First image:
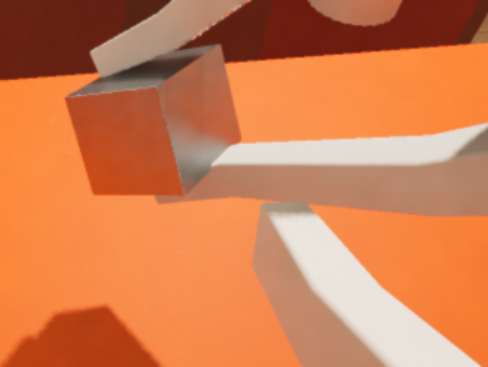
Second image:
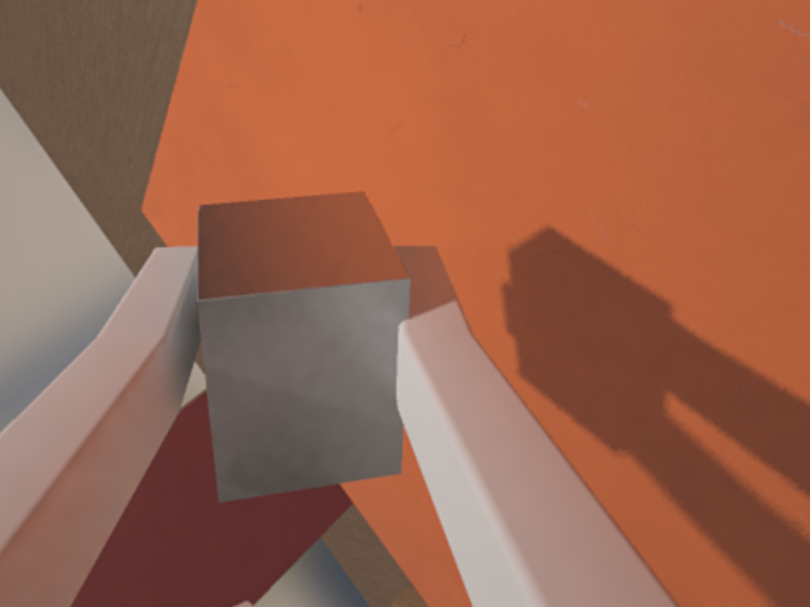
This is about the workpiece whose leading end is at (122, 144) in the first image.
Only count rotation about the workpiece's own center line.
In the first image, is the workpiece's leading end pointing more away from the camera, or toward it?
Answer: toward
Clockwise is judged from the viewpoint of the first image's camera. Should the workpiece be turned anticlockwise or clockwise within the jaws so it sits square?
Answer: anticlockwise
